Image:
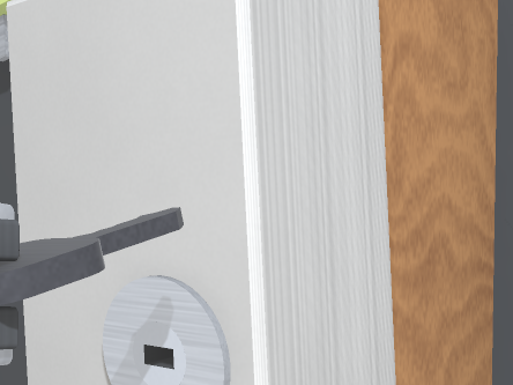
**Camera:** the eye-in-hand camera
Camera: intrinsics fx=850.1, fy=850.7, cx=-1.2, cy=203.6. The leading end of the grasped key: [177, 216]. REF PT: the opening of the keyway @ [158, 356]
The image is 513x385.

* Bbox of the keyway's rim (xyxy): [143, 344, 174, 369]
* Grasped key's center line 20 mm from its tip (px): [73, 250]
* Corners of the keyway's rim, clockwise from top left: [143, 344], [173, 349], [174, 369], [144, 363]
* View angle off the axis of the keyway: 44°
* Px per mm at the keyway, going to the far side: 4.3
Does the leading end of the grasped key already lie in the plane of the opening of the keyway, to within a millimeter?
No
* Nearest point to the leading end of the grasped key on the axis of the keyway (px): [113, 367]
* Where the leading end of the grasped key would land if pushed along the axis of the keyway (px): [224, 211]
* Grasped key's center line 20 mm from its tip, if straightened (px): [77, 226]
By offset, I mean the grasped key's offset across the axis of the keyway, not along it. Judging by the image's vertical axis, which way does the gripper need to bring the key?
Down
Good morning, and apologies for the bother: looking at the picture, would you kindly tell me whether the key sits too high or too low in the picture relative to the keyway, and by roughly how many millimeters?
Too high, by 21.1 mm
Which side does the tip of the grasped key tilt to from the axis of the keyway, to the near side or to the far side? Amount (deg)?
6° to the near side
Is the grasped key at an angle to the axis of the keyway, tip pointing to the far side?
No
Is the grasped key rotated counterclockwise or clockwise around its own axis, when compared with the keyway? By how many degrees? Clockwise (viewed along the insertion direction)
3° counterclockwise
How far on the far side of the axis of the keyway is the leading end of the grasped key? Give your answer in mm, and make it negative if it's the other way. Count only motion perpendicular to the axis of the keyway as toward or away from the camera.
-19.9
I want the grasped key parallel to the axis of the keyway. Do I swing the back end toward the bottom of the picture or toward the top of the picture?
Up
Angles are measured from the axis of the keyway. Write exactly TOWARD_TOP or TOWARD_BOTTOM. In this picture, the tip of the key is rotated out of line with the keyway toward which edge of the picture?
TOWARD_TOP
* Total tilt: 10°
